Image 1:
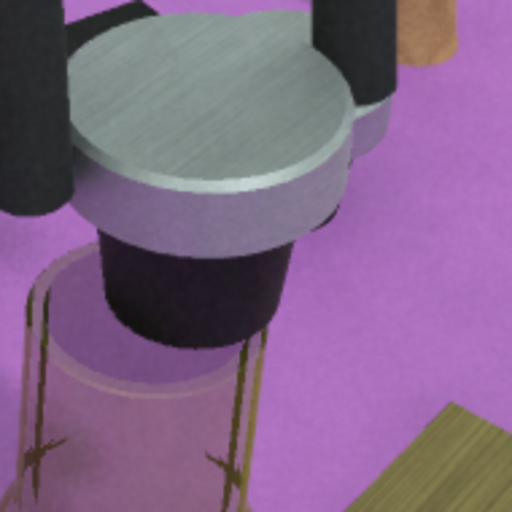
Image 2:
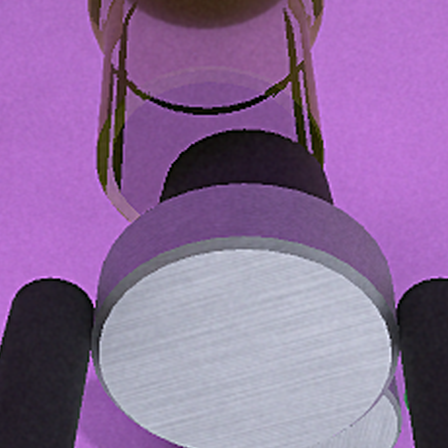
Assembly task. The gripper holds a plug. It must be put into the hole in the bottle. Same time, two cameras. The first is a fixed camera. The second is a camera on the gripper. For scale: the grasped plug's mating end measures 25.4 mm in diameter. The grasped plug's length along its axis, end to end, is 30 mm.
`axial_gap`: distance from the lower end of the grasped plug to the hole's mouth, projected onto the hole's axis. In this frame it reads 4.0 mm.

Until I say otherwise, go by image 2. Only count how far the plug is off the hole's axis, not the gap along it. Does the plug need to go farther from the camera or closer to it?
Closer to the camera, by 2.7 mm.

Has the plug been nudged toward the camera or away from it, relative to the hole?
Away from it

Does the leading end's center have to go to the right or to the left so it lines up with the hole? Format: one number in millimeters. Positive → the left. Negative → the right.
4.6

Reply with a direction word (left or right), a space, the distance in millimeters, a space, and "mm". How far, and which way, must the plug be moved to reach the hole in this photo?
left 4.6 mm

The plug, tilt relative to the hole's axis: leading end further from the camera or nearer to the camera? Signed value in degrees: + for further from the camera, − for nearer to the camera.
0

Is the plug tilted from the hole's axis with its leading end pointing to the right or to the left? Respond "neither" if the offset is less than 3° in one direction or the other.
neither

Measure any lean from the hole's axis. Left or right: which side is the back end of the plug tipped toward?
Left
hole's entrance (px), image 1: (147, 311)
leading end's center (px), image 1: (192, 288)
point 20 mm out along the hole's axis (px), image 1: (159, 182)
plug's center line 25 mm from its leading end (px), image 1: (201, 125)
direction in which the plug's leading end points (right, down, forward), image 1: [-0.04, 0.87, 0.48]
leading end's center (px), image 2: (246, 196)
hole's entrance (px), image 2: (210, 163)
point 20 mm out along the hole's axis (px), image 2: (213, 263)
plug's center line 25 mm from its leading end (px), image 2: (245, 329)
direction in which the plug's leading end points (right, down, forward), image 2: [0.00, -0.61, 0.79]
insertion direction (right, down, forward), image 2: [-0.04, -0.62, 0.79]
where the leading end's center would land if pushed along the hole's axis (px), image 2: (245, 177)
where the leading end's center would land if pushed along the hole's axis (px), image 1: (189, 313)
